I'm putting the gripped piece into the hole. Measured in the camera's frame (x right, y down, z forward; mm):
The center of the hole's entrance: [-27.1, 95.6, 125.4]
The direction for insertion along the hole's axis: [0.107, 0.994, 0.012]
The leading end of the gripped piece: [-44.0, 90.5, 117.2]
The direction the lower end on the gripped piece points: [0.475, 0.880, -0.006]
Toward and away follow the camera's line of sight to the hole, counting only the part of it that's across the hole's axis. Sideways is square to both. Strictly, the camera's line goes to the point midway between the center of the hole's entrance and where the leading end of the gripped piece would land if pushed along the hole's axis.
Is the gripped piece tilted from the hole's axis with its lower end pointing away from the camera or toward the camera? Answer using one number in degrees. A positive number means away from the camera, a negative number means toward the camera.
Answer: -9
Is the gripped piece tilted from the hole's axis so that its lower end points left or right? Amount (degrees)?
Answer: right, 20°
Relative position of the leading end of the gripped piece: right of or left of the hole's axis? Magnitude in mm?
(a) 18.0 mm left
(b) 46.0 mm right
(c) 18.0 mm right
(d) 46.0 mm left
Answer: a
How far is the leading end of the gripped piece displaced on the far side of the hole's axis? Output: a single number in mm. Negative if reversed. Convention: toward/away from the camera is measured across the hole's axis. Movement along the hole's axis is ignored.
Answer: -1.9
